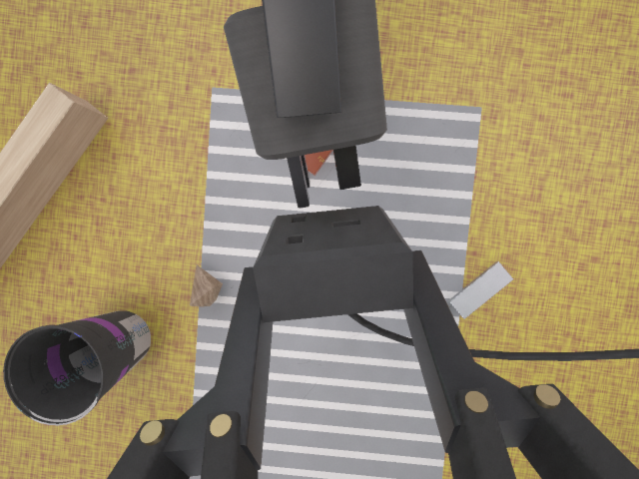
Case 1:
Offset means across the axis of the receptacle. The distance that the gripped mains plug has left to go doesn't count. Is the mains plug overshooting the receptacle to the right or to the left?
right

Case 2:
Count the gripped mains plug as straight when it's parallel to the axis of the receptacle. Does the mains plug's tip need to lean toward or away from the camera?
It needs to lean toward the camera.

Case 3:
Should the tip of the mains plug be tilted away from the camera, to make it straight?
No

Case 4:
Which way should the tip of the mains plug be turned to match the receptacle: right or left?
Left

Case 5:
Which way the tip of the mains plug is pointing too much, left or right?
It points too much to the right.

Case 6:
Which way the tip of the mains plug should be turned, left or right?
It should be turned to the left.

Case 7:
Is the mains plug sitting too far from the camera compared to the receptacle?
Yes
